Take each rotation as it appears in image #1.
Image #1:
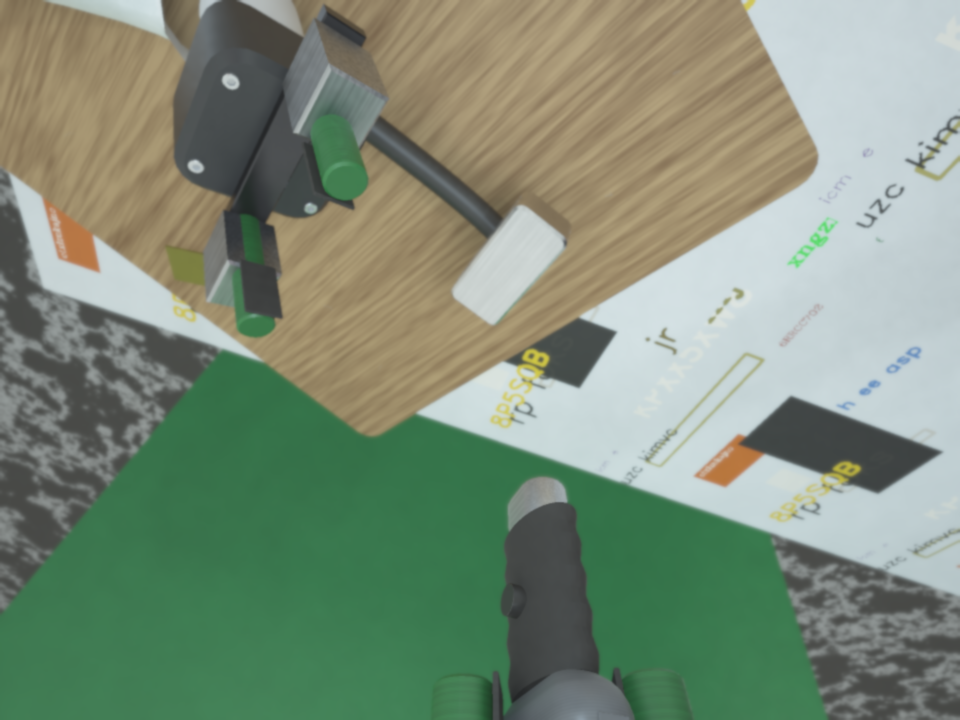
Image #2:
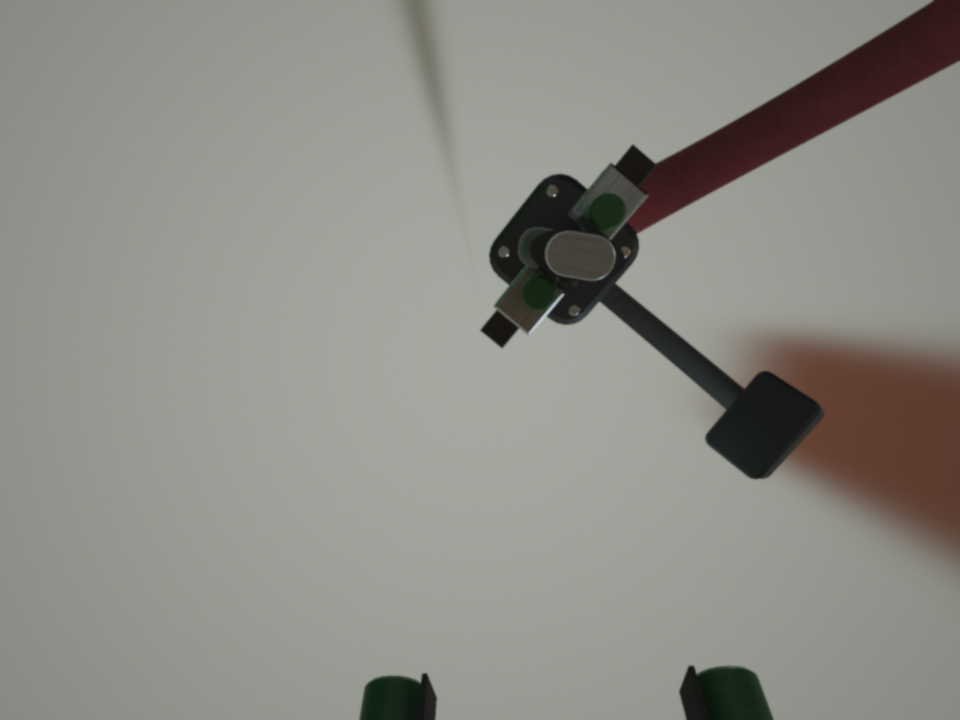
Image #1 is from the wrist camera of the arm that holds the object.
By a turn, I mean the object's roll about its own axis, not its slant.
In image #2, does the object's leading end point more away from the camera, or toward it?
Toward

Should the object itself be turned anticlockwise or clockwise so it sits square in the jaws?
Anticlockwise

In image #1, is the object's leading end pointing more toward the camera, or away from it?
Away
